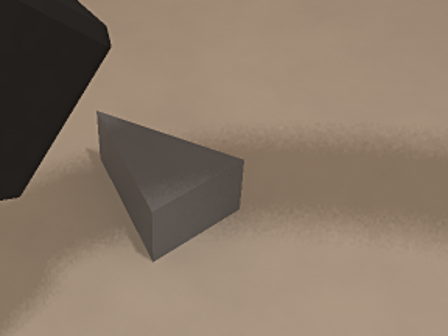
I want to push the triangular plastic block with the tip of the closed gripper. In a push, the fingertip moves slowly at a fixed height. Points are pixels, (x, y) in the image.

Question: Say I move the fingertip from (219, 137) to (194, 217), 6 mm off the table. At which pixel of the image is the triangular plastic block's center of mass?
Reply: (162, 183)

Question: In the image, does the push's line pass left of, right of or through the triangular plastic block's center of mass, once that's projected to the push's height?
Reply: Right of it

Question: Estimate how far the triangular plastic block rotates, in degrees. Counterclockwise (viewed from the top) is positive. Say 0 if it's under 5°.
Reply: -38
